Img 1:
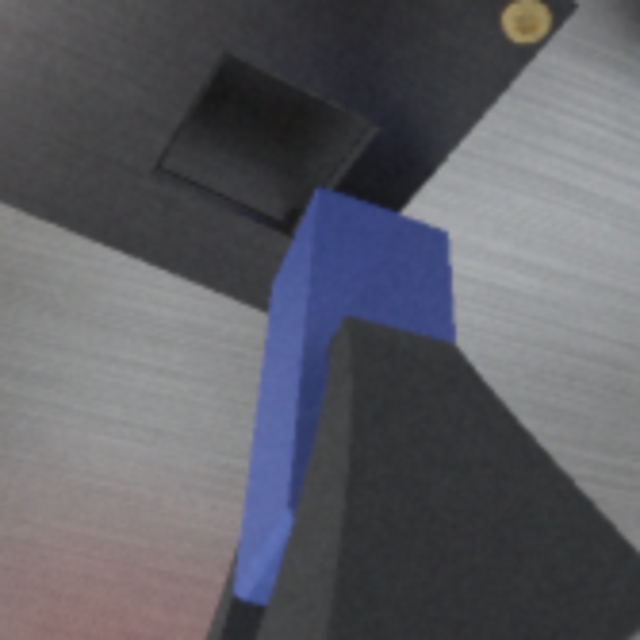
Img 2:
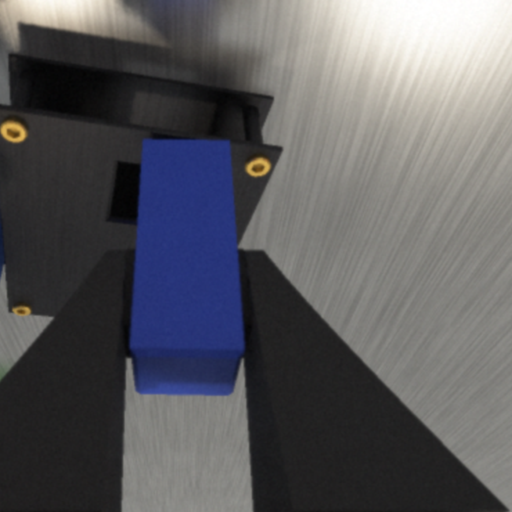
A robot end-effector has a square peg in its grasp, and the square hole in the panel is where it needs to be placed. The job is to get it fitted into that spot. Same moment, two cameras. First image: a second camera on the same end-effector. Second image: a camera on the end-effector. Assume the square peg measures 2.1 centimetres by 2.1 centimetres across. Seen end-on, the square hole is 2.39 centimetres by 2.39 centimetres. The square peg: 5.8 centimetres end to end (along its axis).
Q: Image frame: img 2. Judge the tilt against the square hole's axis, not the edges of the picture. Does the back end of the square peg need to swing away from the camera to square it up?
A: No
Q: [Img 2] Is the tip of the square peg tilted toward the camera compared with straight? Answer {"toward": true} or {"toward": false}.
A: {"toward": true}
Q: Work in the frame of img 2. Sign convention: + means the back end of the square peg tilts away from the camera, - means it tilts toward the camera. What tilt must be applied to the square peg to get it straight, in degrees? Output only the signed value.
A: -2
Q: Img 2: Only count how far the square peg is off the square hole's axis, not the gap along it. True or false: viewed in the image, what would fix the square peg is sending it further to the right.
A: False
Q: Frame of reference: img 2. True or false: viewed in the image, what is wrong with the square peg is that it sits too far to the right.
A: True
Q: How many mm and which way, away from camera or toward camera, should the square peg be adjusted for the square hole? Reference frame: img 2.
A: 19.0 mm away from the camera.
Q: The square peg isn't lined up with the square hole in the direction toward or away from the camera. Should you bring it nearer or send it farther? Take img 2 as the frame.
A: Farther
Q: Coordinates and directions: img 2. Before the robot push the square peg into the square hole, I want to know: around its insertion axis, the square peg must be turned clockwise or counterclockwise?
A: Clockwise
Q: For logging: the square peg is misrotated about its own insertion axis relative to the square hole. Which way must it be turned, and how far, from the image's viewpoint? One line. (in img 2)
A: clockwise 10 degrees
